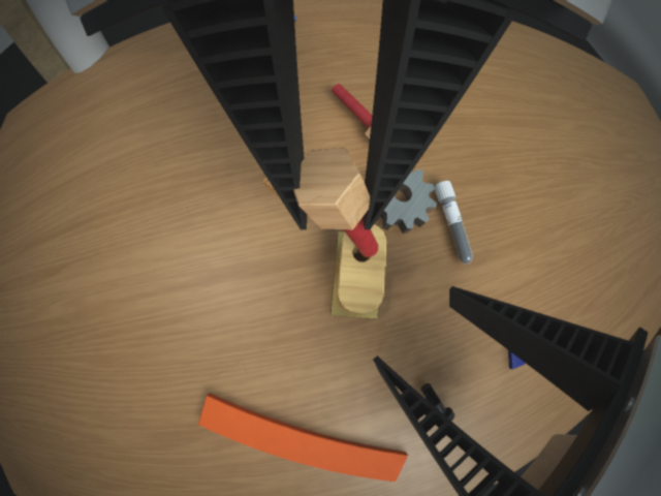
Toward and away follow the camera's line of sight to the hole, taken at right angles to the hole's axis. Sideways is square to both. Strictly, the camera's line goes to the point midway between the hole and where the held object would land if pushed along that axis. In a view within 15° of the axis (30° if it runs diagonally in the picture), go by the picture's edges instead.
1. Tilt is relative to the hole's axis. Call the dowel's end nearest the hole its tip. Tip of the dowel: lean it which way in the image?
Left
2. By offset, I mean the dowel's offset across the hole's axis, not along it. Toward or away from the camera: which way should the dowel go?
Toward the camera
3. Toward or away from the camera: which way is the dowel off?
Away from the camera
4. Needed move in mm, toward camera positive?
2.2 mm
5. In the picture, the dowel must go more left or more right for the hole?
More left
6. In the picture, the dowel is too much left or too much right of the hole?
Too much right
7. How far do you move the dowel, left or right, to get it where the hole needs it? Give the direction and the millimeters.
2.2 mm left
